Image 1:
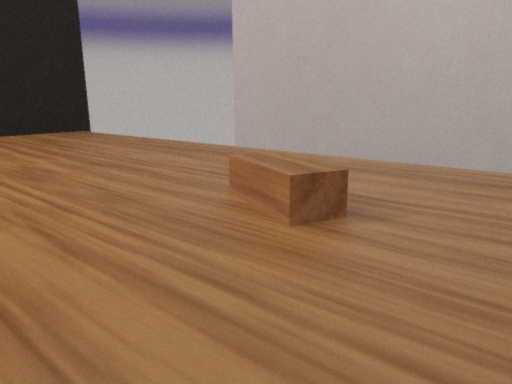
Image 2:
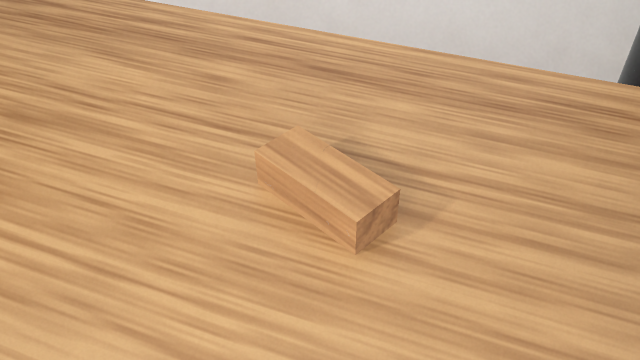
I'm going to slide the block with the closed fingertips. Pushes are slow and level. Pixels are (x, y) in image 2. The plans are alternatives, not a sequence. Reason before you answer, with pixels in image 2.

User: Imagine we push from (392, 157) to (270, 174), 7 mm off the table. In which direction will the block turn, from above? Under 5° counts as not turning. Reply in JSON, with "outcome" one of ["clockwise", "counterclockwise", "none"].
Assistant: Center of mass: (324, 185)
Looking along the push, its line passes 17 mm right of the center of mass.
Pushing on the right turns it counterclockwise.
Answer: {"outcome": "counterclockwise"}

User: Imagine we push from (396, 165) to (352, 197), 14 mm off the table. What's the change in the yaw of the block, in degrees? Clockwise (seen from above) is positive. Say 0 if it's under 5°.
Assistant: Center of mass: (324, 185)
Looking along the push, its line passes 17 mm left of the center of mass.
Pushing on the left turns it clockwise.
Answer: 33

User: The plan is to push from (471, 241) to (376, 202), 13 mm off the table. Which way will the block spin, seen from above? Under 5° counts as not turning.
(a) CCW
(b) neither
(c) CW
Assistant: Center of mass: (324, 185)
Looking along the push, its line passes 1 mm left of the center of mass.
That leaves almost no lever to turn it.
Answer: b

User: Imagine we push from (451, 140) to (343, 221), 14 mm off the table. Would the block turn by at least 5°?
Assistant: Center of mass: (324, 185)
Looking along the push, its line passes 24 mm left of the center of mass.
Pushing on the left turns it clockwise.
Answer: Yes

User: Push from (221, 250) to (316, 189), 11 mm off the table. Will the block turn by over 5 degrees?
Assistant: Center of mass: (324, 185)
The line of the push goes through the center of mass.
That leaves almost no lever to turn it.
Answer: No.

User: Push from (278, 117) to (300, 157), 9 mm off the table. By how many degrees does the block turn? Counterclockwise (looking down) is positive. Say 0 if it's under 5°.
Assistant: Center of mass: (324, 185)
Looking along the push, its line passes 3 mm right of the center of mass.
That leaves almost no lever to turn it.
Answer: 0
